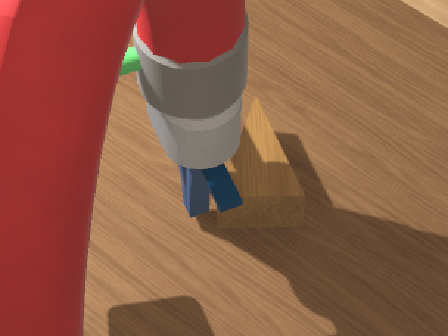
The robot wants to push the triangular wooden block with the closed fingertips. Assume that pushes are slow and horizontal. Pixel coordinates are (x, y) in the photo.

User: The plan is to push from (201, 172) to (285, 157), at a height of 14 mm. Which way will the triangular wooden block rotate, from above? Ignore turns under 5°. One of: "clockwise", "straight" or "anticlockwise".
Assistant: clockwise
